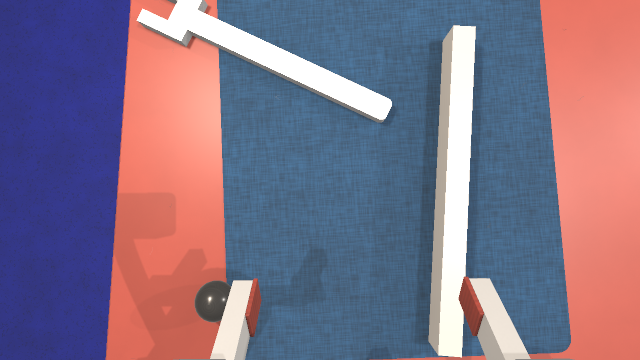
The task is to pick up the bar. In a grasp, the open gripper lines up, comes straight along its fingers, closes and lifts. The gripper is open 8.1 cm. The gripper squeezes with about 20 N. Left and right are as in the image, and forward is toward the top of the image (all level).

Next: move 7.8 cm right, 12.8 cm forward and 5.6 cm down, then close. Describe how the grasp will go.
The fingers miss it, and close on air.
